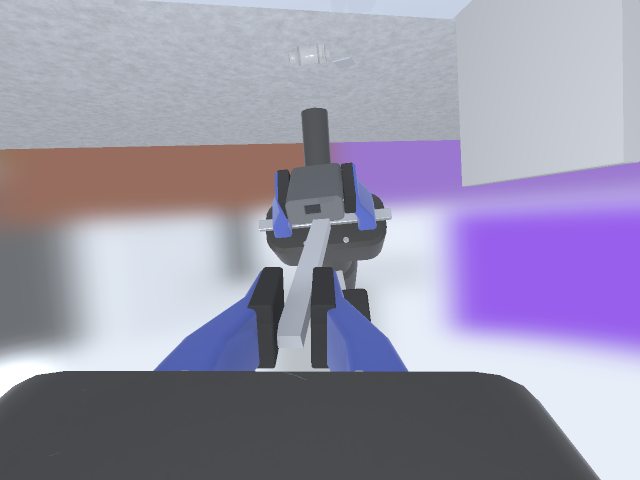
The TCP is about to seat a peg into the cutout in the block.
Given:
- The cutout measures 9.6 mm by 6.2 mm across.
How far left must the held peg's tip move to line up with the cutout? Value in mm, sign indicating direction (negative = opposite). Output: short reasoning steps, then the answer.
Tip at [321, 223], cutout at [312, 209]
Gap along the axis ≈ 20.4 mm
Pushed straight in, it lands at [322, 204]
Its miss has a component of 9.5 px right
Scale that way ≈ 1.64 px/mm
Offset = 9.5 / 1.64 = 5.8 mm
So: 5.8

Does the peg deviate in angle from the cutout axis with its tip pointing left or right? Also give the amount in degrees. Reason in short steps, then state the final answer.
Tip at [321, 223]
50 mm back along its center line: [306, 278]
If it were straight, that would be at [320, 289]
The difference has a component of 14.2 px left
At about 2.26 px/mm, that's 14.2 / 2.26 = 6.3 mm
Its tail end leans asin(6.3 / 50) = 7° that way, so its tip points right
So: Right, 7°

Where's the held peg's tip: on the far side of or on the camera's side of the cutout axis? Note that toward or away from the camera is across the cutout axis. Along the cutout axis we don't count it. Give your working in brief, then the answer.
Tip at [321, 223], cutout at [312, 209]
Gap along the axis ≈ 20.4 mm
Pushed straight in, it lands at [322, 204]
Its miss has a component of 6.0 px towards the camera
Scale that way ≈ 1.38 px/mm
Offset = 6.0 / 1.38 = 4.3 mm
So: Camera's side

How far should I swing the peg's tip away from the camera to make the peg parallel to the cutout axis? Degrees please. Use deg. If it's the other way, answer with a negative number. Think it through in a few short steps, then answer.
If it were straight, the peg would be seen about 36° from end-on
It's seen about 30° from end-on
Its tail end leans 36 - 30 = 6° towards the camera, so its tip points away from the camera
So: -6

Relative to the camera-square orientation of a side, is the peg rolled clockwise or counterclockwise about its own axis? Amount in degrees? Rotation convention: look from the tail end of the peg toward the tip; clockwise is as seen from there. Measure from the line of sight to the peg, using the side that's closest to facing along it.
Counterclockwise, 22°
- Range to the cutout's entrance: 21.4 cm
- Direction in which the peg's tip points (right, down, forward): [0.14, -0.51, 0.85]
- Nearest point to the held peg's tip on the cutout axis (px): [311, 229]
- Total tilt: 9°
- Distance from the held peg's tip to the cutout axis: 7.2 mm
